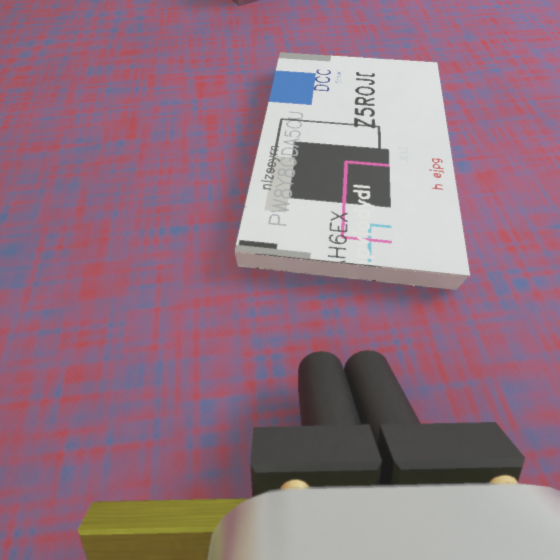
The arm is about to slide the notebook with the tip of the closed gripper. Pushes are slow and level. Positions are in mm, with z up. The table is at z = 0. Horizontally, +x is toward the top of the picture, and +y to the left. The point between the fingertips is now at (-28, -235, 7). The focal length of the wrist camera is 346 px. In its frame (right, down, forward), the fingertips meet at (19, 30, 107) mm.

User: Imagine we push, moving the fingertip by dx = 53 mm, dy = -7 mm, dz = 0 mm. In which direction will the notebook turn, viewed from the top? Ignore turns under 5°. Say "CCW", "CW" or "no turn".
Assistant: no turn
